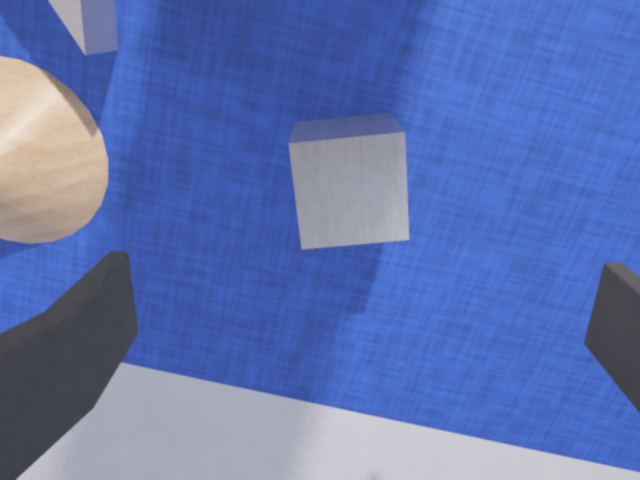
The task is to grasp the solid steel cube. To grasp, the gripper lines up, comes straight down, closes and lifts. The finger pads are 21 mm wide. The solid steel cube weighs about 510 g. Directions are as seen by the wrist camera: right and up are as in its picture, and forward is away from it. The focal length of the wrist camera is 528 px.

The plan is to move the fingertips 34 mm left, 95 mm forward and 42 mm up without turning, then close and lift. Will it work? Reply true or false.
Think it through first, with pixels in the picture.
Open fingertips: (132, 165) and (387, 171)
Their height above the table: 14 mm
Way in: a finger hits the solid steel cube at (392, 217).
Answer: false

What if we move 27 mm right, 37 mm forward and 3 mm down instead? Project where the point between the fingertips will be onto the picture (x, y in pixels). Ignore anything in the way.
(445, 294)

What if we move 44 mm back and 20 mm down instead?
(389, 479)

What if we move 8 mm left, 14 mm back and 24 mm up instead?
(327, 187)

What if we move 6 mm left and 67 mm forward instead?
(331, 279)

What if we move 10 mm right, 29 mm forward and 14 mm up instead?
(392, 236)

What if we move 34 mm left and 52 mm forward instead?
(243, 281)

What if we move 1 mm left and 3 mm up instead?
(358, 288)
